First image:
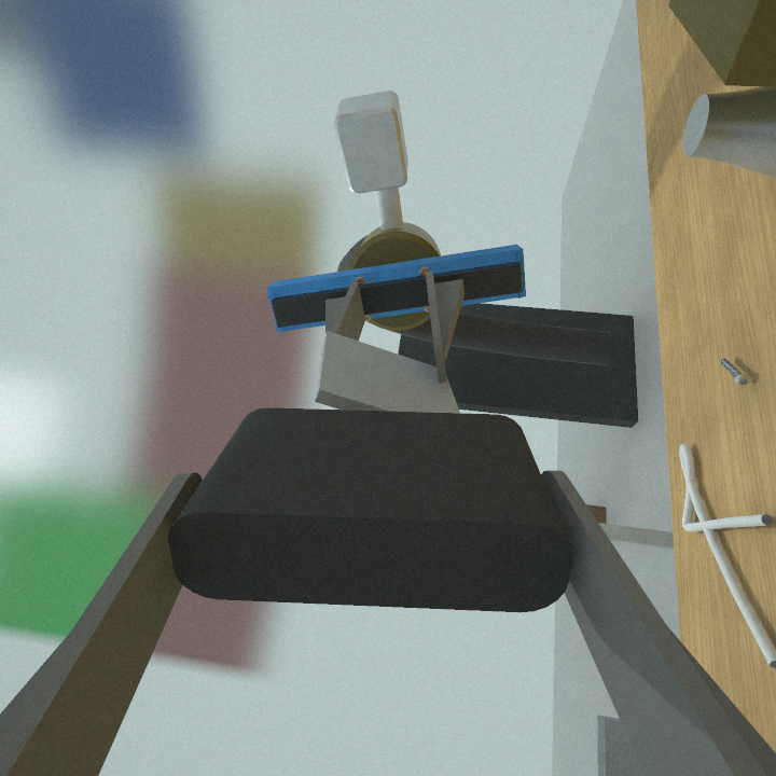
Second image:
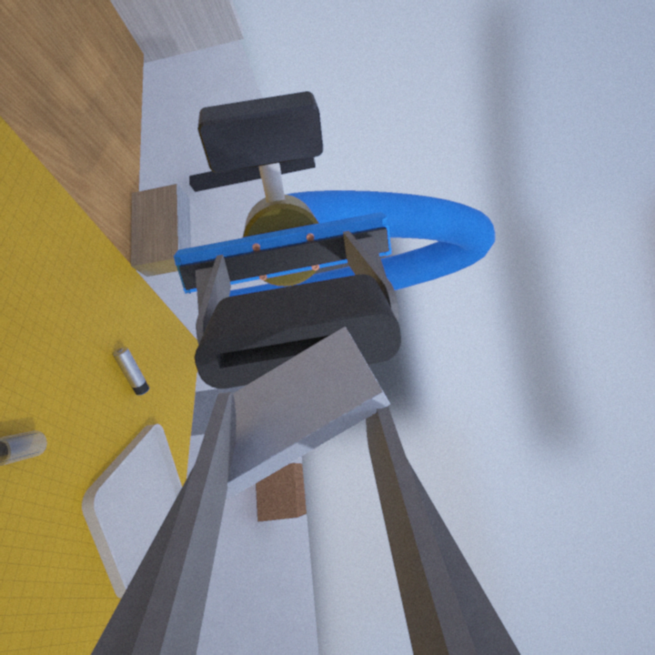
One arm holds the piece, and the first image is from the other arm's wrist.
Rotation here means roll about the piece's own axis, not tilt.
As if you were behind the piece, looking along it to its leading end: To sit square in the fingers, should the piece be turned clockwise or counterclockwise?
Clockwise
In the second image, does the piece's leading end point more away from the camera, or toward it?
Away
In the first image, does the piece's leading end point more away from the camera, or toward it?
Toward
